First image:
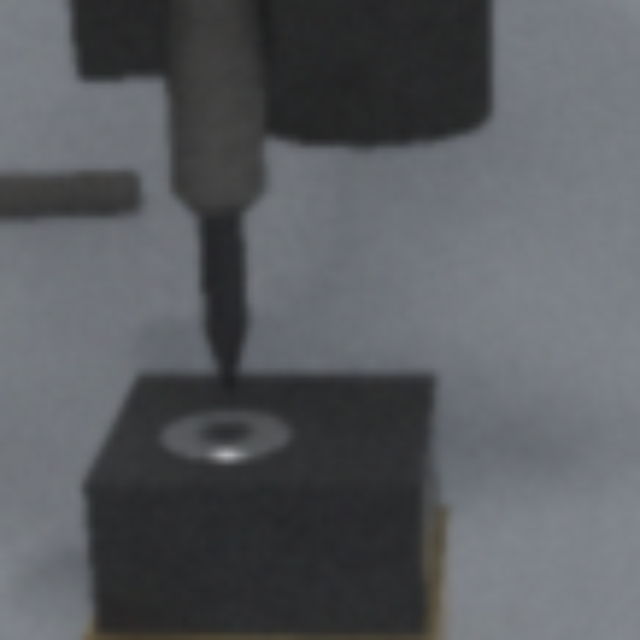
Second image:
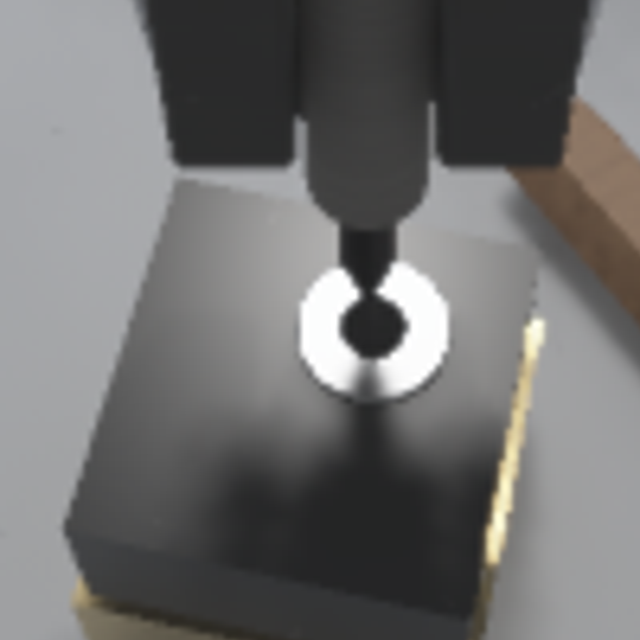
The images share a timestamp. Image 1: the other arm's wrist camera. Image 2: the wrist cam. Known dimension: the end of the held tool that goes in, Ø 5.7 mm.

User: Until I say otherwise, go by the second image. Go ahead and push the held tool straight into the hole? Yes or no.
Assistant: Yes. It's lined up and straight, so slide it straight in.
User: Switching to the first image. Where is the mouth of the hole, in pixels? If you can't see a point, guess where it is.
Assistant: (225, 432)
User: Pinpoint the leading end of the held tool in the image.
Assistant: (229, 394)
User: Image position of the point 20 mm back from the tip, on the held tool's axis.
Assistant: (221, 237)
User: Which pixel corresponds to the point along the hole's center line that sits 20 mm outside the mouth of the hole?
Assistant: (217, 278)
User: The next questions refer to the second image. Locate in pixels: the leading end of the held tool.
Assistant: (367, 299)
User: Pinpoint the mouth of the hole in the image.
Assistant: (373, 326)
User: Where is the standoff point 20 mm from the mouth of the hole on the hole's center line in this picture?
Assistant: (374, 237)
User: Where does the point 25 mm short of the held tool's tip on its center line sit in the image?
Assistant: (367, 177)
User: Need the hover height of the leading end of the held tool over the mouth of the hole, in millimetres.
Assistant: 5.3
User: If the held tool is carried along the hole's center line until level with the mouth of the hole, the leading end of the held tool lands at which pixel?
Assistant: (367, 321)
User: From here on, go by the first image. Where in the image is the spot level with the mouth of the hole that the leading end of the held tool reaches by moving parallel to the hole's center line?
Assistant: (231, 433)
